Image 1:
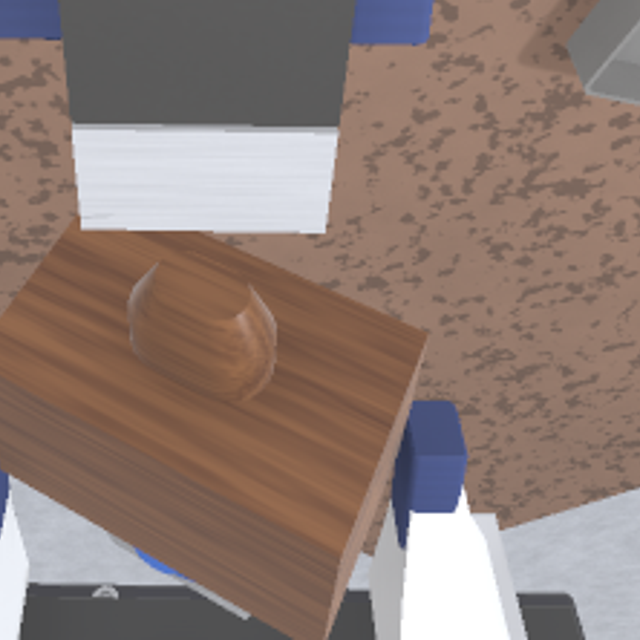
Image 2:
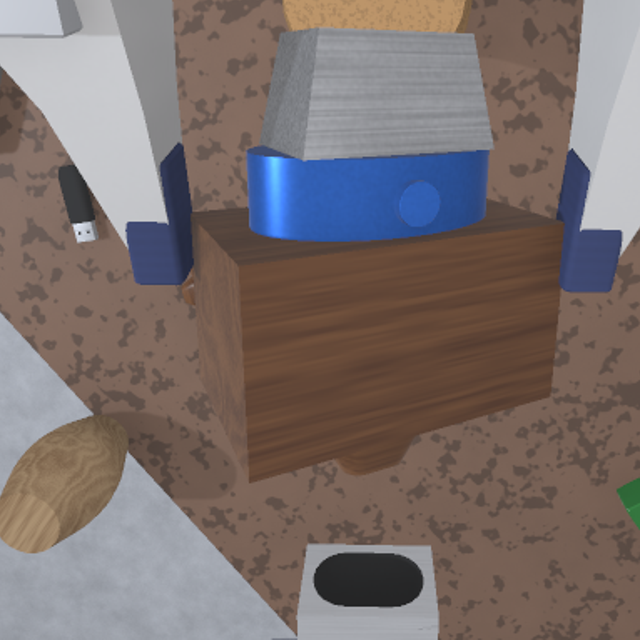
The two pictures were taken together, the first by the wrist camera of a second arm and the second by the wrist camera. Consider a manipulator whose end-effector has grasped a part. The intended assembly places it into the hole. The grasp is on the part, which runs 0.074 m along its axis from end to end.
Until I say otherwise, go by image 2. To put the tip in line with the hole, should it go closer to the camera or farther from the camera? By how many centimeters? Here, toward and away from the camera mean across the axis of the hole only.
closer, 0.19 cm

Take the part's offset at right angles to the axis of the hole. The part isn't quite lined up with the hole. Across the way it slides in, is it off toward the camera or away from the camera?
away

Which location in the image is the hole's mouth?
(368, 578)

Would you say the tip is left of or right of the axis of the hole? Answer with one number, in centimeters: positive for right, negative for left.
0.01

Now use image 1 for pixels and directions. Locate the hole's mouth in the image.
(204, 166)

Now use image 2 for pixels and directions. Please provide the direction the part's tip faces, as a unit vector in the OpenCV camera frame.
[-0.01, 0.96, 0.27]

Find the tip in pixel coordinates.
(371, 458)

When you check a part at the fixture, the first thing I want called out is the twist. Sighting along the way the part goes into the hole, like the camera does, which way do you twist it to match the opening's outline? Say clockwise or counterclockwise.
clockwise

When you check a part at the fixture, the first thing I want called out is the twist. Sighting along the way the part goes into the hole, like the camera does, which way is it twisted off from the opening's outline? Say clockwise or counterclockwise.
counterclockwise

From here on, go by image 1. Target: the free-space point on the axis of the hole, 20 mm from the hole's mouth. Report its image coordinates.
(202, 273)

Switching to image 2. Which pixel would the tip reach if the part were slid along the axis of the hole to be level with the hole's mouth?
(369, 570)

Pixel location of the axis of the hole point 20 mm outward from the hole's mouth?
(370, 488)

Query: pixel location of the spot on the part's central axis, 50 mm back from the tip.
(373, 188)

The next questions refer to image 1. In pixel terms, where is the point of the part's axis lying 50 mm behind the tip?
(201, 470)

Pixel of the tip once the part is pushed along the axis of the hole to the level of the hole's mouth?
(203, 153)

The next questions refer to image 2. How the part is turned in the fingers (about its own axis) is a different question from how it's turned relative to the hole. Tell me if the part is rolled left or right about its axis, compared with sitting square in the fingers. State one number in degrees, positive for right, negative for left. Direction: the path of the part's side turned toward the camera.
26.9

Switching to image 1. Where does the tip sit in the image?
(201, 284)

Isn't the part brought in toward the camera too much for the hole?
No

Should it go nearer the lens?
Yes
